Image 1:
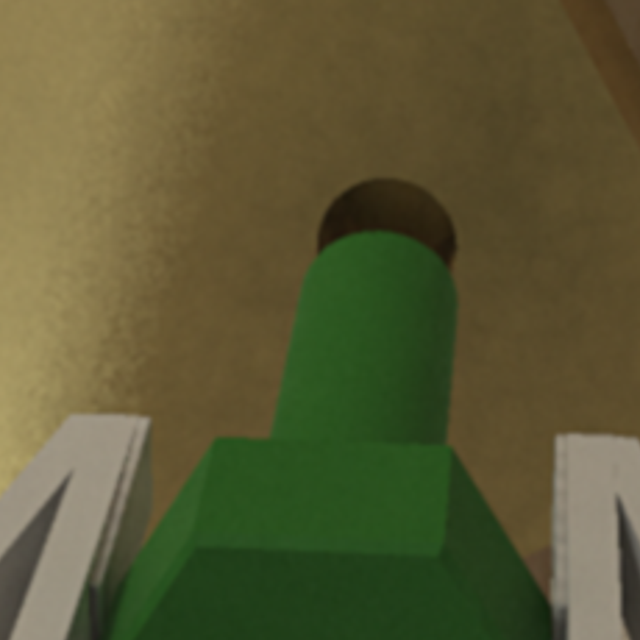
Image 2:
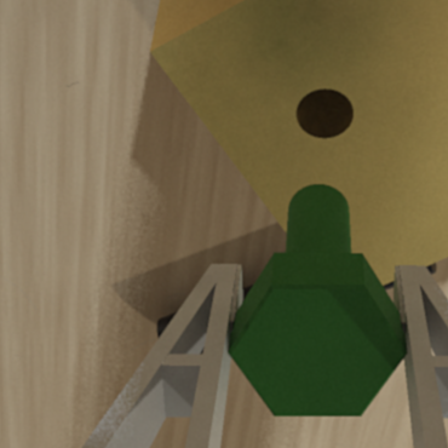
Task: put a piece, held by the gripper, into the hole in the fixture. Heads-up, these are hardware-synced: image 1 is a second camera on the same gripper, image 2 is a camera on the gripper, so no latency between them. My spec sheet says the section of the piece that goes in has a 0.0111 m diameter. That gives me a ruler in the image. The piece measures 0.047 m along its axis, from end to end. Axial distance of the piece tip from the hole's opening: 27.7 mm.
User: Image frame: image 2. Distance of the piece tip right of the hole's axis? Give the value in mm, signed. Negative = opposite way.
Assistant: -1.9

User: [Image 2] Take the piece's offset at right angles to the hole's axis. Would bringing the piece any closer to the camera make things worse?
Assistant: No

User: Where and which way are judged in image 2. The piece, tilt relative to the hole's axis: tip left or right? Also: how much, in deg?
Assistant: 1 degree right

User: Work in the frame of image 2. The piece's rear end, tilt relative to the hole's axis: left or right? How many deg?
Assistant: 1 degree left

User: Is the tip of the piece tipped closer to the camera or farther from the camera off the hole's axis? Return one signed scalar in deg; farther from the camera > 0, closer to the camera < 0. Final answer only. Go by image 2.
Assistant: 11
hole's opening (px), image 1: (386, 246)
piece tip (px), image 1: (379, 303)
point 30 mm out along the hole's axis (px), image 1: (349, 359)
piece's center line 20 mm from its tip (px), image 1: (357, 452)
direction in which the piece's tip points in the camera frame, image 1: [0.05, -0.37, 0.93]
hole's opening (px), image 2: (324, 114)
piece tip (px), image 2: (318, 212)
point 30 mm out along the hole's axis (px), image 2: (328, 204)
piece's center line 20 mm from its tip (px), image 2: (318, 264)
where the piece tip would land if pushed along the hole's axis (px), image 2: (316, 128)
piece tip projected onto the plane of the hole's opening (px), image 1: (409, 205)
